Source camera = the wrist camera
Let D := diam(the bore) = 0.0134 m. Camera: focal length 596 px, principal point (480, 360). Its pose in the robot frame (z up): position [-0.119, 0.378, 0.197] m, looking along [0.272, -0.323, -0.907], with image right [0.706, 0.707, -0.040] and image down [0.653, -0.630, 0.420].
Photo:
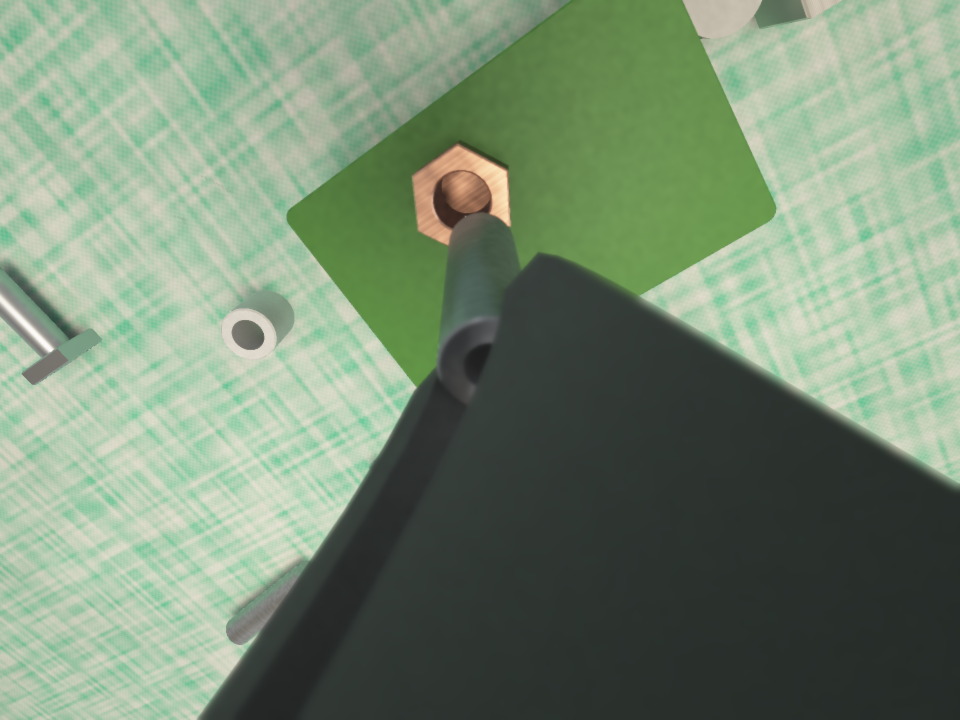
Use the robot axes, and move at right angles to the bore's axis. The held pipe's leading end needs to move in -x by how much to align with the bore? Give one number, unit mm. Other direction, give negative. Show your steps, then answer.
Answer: Move right ≈ -5.4 mm, along [0.71, 0.71, 0.00]
Move down in the image ≈ -4.7 mm, along [0.71, -0.71, 0.00]
x: -5.4 × 0.71 + -4.7 × 0.71 = -7.2 mm
Answer: 7.2
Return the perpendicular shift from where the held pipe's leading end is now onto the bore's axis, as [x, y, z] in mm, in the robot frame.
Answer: [-7.1, -0.5, 0.0]
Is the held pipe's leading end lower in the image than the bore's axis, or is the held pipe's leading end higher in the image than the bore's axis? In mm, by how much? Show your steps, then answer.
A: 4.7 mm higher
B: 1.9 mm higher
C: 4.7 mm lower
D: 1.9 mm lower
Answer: Leading end at (481, 245), bore at (461, 201)
Gap along the axis ≈ 21.8 mm
Pushed straight in, it lands at (485, 222)
Its miss has a component of 20.3 px down in the image
Scale that way ≈ 4.36 px/mm
Offset = 20.3 / 4.36 = 4.7 mm
Answer: C
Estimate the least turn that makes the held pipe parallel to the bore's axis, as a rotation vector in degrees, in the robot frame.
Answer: [0, -4, 0]
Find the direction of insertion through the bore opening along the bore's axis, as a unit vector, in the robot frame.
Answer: [0.00, 0.00, -1.00]
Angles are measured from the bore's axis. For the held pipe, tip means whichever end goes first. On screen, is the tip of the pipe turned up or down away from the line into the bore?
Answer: up
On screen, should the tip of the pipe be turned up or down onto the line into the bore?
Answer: down
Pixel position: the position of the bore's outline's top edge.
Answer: (461, 171)
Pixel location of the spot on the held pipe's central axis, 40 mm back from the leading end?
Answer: (487, 327)
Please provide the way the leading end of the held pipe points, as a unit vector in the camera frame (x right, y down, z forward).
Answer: [-0.02, -0.46, 0.89]
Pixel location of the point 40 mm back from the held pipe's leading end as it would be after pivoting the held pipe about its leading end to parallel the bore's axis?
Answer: (470, 315)
